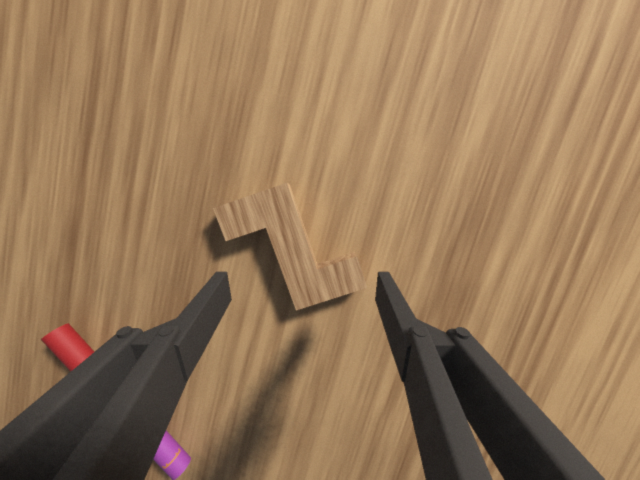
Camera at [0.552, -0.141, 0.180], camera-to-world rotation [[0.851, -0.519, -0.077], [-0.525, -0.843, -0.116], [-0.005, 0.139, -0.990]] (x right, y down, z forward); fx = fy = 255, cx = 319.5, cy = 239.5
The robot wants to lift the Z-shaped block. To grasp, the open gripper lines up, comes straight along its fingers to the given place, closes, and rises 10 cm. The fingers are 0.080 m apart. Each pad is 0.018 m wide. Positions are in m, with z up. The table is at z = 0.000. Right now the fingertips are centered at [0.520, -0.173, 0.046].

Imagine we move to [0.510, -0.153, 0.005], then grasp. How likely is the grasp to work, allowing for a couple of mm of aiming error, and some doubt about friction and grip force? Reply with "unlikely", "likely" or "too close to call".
unlikely

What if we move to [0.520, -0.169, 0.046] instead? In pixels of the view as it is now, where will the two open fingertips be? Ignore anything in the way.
[225, 280] and [372, 280]

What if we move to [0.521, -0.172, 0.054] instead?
[224, 288] and [380, 288]

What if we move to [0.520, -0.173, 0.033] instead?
[237, 279] and [371, 279]

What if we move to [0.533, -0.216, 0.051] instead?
[291, 342] and [439, 343]

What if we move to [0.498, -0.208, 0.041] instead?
[234, 352] and [371, 353]

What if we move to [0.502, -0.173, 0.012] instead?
[225, 283] and [343, 283]

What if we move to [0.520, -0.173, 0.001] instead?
[251, 266] and [363, 266]

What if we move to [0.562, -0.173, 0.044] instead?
[295, 245] and [444, 245]
